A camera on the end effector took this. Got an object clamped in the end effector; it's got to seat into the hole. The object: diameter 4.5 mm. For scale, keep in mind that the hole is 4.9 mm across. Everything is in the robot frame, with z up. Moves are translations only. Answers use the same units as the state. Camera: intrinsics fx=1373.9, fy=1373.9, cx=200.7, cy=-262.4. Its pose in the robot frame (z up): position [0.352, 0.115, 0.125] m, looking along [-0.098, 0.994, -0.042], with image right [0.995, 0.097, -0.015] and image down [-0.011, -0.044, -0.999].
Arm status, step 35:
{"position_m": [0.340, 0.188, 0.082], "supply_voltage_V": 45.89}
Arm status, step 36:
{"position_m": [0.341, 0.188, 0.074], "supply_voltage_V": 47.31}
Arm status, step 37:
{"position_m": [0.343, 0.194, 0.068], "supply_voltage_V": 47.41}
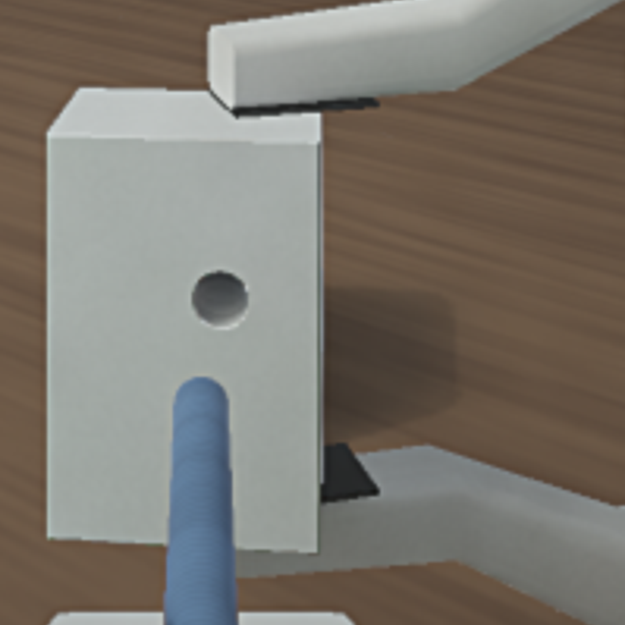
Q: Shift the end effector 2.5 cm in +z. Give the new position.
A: [0.343, 0.194, 0.093]

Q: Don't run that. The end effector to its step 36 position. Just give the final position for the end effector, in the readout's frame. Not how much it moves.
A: [0.341, 0.188, 0.074]

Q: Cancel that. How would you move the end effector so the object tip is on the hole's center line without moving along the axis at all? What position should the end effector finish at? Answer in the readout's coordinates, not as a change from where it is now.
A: [0.344, 0.194, 0.072]
